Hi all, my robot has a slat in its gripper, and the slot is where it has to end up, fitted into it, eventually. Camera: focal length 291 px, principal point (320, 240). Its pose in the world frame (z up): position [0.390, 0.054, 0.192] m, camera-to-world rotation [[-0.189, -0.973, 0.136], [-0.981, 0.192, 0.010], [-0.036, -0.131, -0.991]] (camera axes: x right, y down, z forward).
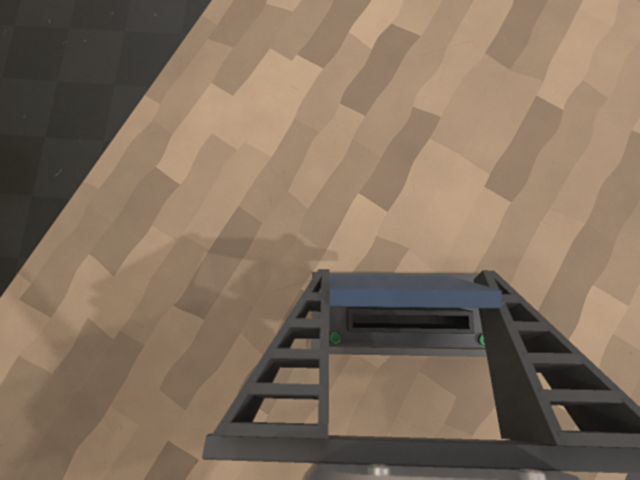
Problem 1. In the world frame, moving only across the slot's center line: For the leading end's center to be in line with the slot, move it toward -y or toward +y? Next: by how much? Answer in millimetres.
7.8 mm -y
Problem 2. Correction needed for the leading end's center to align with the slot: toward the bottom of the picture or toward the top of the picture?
down
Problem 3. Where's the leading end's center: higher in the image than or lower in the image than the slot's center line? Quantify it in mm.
20.3 mm higher
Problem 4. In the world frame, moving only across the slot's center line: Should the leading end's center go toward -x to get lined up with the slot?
yes
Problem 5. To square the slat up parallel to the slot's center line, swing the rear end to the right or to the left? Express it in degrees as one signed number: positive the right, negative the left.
0.0
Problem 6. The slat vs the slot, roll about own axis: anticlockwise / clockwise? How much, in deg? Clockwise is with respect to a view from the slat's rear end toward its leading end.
0.1° clockwise
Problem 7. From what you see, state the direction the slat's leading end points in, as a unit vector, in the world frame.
[0.12, -0.02, -0.99]
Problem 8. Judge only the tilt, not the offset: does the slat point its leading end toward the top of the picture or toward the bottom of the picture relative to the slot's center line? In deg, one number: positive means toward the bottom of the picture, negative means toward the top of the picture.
-7.3
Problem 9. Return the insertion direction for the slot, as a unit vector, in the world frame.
[0.00, 0.00, -1.00]
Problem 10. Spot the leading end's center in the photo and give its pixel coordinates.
(388, 281)
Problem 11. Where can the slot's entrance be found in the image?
(410, 321)
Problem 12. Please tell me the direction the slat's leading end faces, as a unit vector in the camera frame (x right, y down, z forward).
[0.03, 0.00, 1.00]
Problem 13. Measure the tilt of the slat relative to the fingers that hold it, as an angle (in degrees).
58.8
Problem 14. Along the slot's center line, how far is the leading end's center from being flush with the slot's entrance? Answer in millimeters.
8.6 mm
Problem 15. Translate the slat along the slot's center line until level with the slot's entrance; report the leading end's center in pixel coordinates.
(385, 280)
